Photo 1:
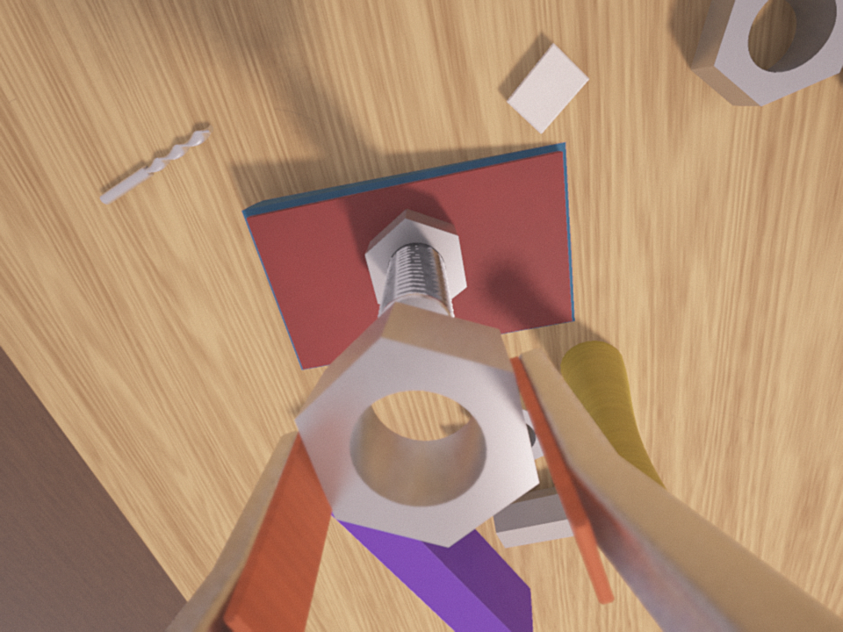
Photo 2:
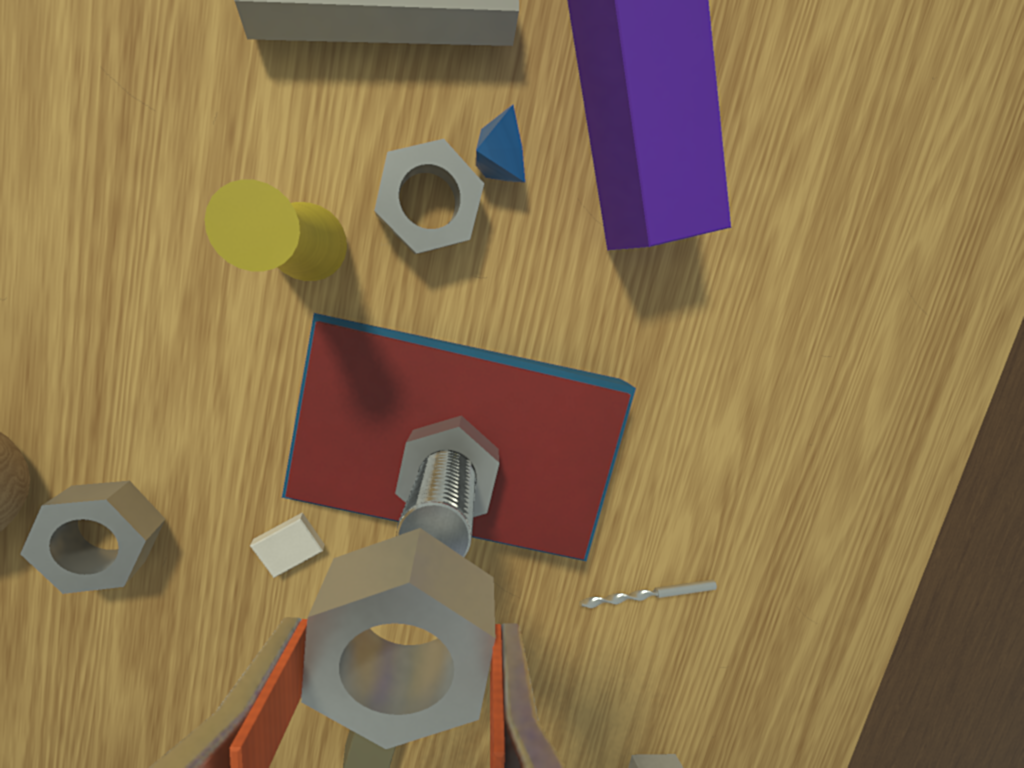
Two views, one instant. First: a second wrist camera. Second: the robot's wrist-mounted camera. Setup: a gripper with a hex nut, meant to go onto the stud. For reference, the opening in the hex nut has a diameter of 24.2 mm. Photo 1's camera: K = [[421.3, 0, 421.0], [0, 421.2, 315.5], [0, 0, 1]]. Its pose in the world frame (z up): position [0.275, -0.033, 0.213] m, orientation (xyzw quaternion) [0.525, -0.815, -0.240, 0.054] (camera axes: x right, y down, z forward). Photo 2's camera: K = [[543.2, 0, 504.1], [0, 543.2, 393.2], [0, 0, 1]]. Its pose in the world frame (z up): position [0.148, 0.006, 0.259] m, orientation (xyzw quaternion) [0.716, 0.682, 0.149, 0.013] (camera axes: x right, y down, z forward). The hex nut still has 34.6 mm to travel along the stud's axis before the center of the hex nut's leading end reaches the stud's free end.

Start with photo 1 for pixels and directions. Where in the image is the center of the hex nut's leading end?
(423, 394)
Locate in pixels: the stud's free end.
(416, 331)
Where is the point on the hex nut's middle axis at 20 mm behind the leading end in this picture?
(417, 450)
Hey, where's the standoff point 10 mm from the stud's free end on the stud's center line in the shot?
(415, 347)
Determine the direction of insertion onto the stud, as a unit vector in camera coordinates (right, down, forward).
[-0.01, -0.42, 0.91]
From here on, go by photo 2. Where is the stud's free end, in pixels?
(433, 538)
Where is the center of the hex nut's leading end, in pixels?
(409, 605)
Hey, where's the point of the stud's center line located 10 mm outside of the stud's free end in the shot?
(430, 553)
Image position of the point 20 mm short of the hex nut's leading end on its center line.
(397, 669)
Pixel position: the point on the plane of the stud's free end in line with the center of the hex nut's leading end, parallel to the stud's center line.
(425, 541)
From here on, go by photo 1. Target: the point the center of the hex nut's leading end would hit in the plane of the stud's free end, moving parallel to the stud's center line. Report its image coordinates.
(422, 324)
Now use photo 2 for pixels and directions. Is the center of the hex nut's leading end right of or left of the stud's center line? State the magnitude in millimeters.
Left, 2.2 mm
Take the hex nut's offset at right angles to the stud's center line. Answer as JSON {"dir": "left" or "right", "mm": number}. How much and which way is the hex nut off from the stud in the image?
{"dir": "left", "mm": 2.2}
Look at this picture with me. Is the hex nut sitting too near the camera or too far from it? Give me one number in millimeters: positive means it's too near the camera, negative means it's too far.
-1.7 mm
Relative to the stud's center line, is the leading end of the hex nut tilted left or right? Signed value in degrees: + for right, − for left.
-2.3
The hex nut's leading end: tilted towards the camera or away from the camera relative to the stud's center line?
Towards
